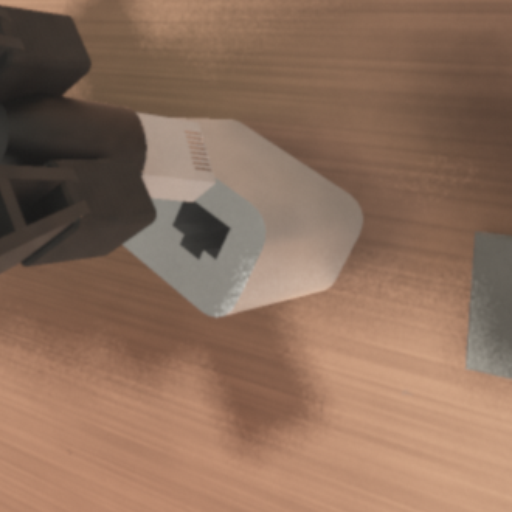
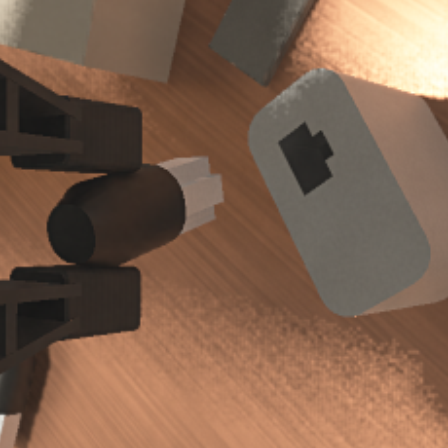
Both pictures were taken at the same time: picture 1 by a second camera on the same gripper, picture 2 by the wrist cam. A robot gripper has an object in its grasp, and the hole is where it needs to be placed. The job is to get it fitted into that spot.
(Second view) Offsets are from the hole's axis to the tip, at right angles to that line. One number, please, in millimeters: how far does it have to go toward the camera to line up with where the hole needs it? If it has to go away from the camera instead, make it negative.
+14 mm

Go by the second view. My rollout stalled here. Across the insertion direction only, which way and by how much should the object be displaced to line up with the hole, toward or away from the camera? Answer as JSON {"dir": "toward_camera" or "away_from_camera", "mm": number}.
{"dir": "toward_camera", "mm": 14}

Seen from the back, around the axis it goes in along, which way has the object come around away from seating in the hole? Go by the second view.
Clockwise

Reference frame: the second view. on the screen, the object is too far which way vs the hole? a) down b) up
a

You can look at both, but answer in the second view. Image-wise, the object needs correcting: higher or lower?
Higher

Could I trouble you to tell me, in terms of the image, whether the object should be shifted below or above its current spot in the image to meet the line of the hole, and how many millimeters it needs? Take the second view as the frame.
Above, 7 mm

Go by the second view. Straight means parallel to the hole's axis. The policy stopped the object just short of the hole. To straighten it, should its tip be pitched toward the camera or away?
Its tip should be pitched toward the camera.

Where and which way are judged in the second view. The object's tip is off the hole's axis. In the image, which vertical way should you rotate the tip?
Down

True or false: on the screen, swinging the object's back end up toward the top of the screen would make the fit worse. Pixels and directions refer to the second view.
False

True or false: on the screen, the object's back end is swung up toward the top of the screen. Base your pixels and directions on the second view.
False
